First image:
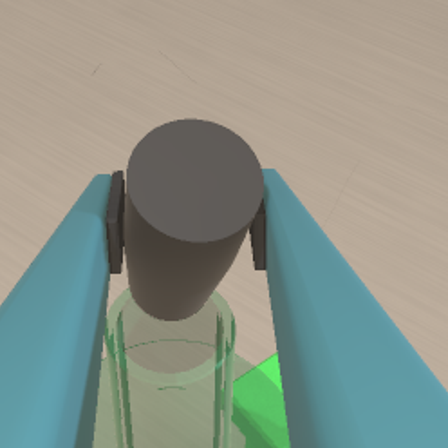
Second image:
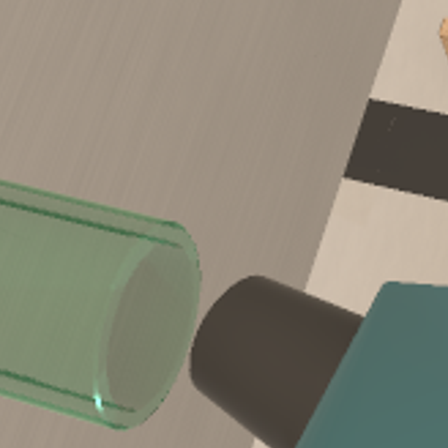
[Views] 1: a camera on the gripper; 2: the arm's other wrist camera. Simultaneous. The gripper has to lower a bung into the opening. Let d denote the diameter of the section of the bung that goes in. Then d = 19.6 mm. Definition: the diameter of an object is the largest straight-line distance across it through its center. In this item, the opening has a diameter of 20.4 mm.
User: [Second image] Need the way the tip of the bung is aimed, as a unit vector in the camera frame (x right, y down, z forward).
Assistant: [-0.78, -0.41, 0.47]
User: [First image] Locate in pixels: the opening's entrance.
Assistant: (169, 326)
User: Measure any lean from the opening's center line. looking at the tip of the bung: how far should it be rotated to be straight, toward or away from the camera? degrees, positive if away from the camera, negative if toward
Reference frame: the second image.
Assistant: -11°
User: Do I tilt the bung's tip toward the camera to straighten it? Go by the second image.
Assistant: Yes.
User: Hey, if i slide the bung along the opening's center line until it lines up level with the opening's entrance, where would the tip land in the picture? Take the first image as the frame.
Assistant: (170, 310)
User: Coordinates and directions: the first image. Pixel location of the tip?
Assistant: (169, 281)
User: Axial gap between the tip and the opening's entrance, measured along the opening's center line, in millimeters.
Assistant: 9.0 mm
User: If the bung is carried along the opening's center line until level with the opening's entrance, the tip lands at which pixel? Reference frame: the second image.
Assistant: (167, 317)
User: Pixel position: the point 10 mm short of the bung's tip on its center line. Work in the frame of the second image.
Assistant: (300, 373)
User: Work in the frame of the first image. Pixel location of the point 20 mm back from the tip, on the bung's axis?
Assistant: (181, 235)
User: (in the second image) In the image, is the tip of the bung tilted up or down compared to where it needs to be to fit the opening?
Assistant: up
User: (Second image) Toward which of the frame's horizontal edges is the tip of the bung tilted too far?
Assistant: Toward the top edge
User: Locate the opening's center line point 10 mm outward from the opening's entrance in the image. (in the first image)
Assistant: (168, 293)
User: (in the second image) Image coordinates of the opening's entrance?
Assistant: (152, 327)
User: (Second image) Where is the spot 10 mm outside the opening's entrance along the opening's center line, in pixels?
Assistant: (229, 348)
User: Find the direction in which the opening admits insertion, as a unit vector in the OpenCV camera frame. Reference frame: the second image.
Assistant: [-0.93, -0.23, 0.29]
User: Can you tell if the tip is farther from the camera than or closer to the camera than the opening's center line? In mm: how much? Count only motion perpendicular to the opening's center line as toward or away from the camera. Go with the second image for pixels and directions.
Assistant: 3.3 mm farther
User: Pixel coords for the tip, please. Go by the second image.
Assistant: (235, 335)
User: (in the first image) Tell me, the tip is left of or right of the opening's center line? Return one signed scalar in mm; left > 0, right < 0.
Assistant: -0.2
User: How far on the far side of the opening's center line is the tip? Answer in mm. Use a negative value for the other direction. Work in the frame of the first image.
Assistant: 3.6
